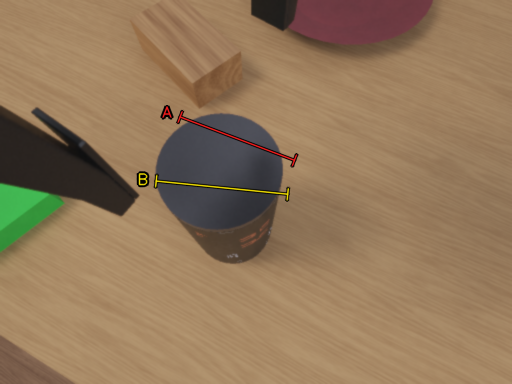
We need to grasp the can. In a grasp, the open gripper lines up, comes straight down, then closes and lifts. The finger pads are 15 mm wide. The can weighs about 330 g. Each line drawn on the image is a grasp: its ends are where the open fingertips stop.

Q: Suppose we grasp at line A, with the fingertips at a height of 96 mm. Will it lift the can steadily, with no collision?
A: No.

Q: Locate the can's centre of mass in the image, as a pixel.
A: (228, 204)
